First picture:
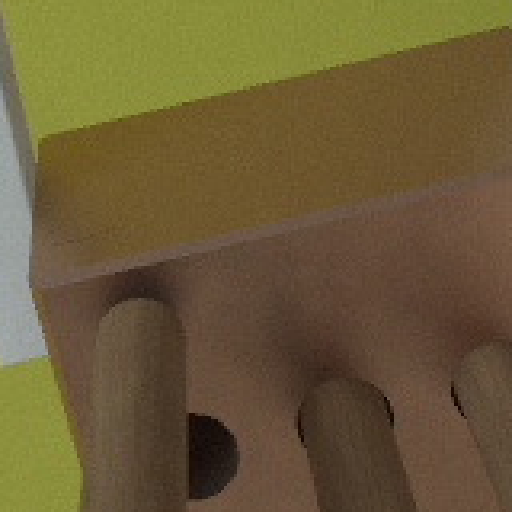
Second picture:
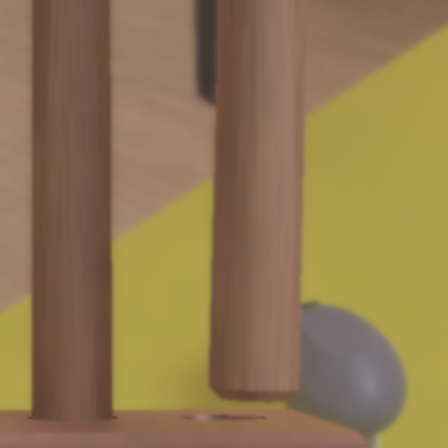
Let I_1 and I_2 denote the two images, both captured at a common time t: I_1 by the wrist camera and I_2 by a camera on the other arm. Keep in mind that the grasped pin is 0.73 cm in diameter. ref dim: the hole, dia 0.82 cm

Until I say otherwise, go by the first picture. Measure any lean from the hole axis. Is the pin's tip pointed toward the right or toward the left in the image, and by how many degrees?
Toward the right, 2°

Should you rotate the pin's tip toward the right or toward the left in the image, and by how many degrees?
Toward the left, 2°

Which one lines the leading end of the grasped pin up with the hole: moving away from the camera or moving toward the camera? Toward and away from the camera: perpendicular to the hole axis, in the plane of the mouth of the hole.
away

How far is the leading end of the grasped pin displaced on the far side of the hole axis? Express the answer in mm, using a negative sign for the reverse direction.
-12
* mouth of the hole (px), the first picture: (190, 457)
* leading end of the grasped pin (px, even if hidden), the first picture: (141, 335)
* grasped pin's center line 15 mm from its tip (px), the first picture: (137, 413)
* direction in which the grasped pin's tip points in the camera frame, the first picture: [0.02, -0.26, 0.96]
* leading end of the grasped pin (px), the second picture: (253, 399)
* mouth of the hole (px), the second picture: (220, 417)
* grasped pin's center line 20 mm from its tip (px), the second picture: (259, 152)
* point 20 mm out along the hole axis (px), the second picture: (218, 194)
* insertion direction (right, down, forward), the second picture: [0.00, 1.00, -0.07]
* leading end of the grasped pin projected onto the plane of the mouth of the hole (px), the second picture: (253, 427)
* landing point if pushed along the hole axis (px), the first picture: (141, 325)
